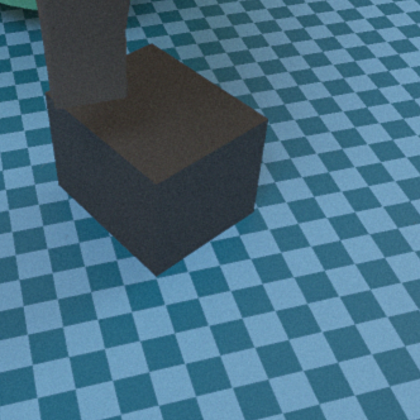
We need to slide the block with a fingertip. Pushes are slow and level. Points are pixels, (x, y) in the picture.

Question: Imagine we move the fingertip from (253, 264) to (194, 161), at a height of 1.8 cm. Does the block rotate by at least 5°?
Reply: Yes.
